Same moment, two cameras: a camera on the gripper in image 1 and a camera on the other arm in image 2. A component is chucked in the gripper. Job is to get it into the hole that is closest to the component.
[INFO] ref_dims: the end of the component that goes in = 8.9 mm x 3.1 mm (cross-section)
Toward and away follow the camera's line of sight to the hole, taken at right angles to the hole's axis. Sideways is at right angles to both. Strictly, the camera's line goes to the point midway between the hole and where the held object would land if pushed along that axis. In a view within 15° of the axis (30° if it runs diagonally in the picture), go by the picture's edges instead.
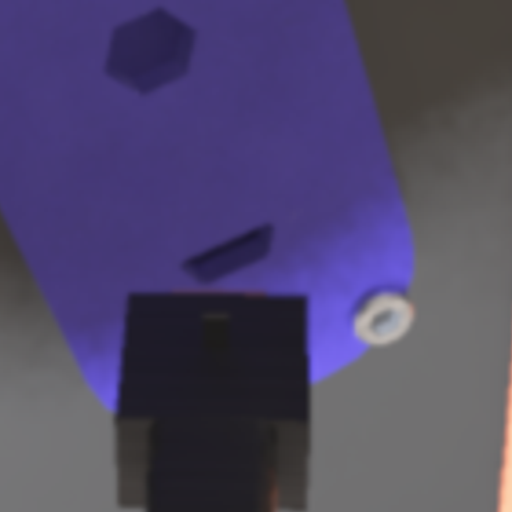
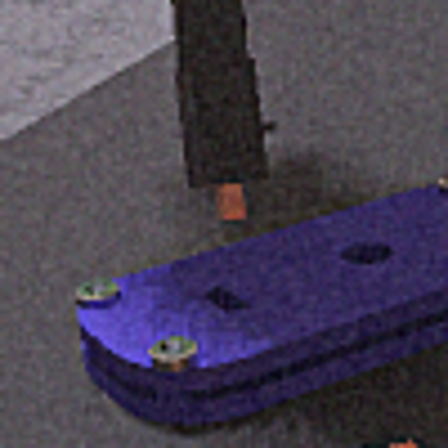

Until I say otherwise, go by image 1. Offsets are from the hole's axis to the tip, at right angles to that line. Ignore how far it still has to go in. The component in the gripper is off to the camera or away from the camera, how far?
To the camera, 5 mm.

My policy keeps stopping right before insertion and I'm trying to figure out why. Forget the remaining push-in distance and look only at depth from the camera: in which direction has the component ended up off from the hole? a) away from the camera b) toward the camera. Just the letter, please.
b

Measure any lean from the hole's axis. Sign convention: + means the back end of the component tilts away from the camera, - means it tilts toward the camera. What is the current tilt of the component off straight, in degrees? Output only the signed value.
-11

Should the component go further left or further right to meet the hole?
right

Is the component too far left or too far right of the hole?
left

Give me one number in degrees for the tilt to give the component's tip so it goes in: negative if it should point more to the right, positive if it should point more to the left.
+17°

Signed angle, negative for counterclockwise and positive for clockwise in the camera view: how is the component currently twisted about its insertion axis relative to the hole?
18°

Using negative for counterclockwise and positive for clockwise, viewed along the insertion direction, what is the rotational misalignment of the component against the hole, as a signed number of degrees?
+18°

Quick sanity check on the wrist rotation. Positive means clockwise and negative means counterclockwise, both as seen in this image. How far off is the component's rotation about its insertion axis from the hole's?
18°
